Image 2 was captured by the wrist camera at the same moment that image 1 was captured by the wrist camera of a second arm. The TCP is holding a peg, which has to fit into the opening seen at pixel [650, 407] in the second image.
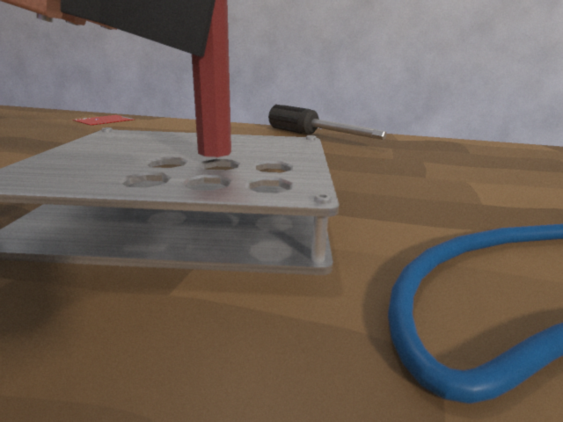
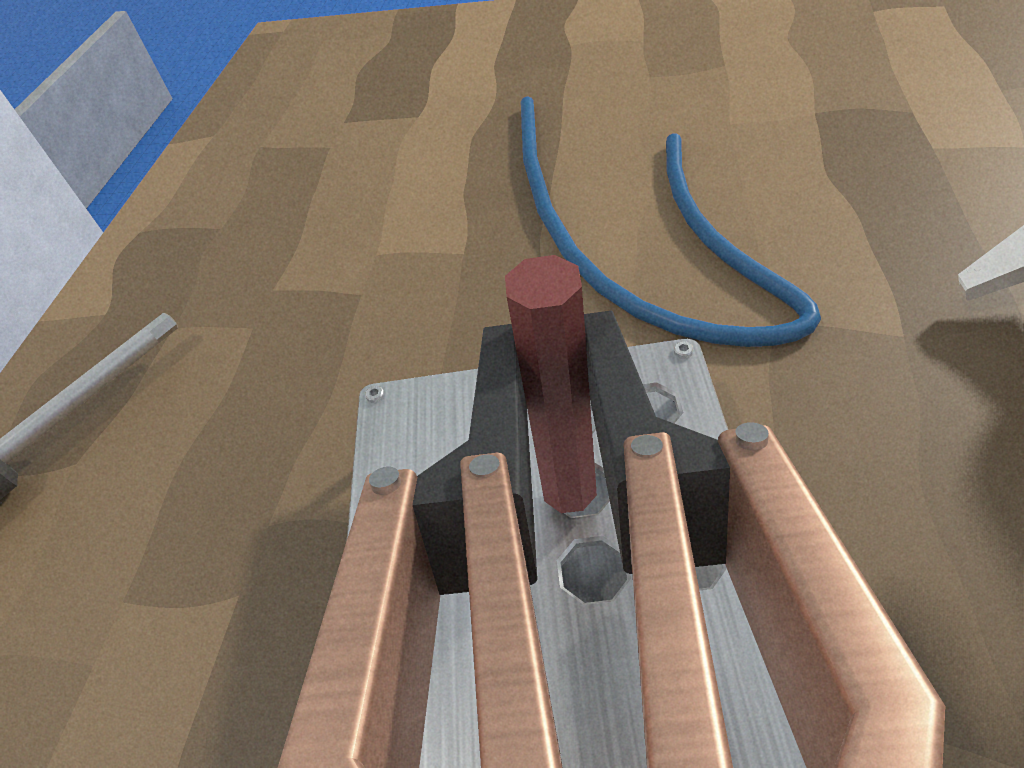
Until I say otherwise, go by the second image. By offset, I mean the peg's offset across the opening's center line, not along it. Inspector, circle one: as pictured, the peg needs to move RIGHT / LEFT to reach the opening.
Right
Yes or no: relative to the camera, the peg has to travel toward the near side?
No
